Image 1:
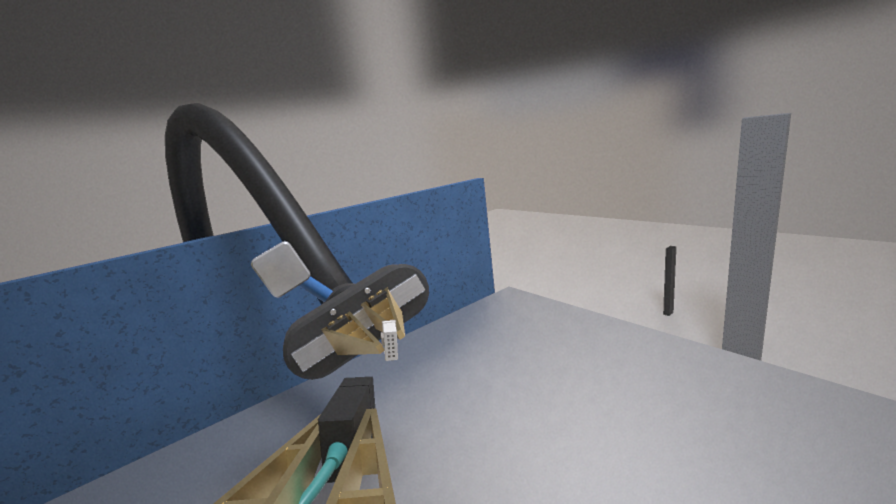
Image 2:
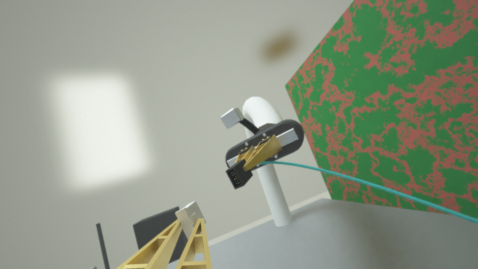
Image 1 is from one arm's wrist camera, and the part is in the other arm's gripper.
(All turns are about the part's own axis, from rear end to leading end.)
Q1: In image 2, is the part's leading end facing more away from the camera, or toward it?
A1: Away

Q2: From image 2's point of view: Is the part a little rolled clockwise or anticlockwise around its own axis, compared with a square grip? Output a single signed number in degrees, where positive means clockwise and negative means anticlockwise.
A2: -26

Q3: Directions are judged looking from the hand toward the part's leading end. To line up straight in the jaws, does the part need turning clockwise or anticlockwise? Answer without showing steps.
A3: Clockwise

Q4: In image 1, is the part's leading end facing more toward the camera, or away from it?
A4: Toward

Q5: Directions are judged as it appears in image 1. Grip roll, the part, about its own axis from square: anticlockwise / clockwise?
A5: Clockwise

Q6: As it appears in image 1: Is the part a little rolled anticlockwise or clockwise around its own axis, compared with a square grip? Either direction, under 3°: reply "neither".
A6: Clockwise
